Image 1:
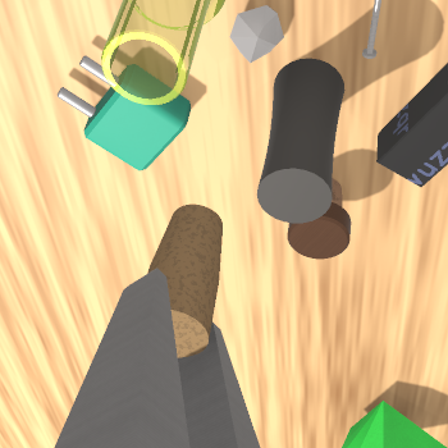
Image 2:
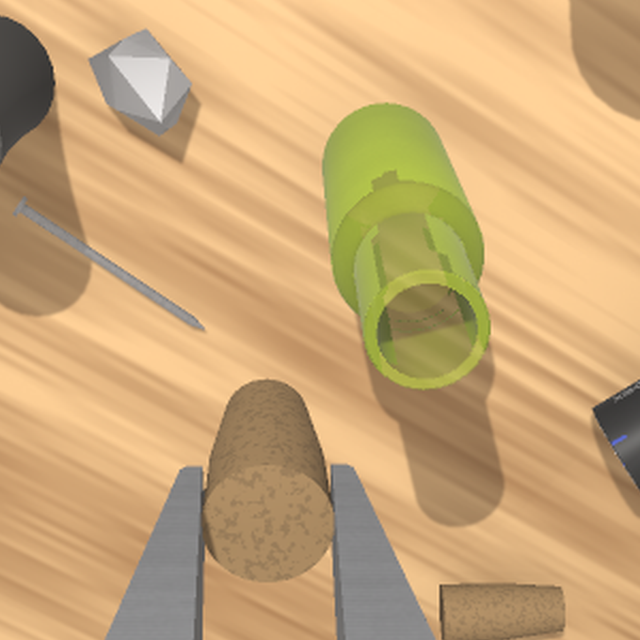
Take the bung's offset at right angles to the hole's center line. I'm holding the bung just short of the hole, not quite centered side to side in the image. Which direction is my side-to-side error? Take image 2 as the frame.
Leftward.

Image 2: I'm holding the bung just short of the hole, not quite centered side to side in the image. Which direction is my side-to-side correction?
Rightward.

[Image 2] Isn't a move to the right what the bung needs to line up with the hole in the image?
Yes
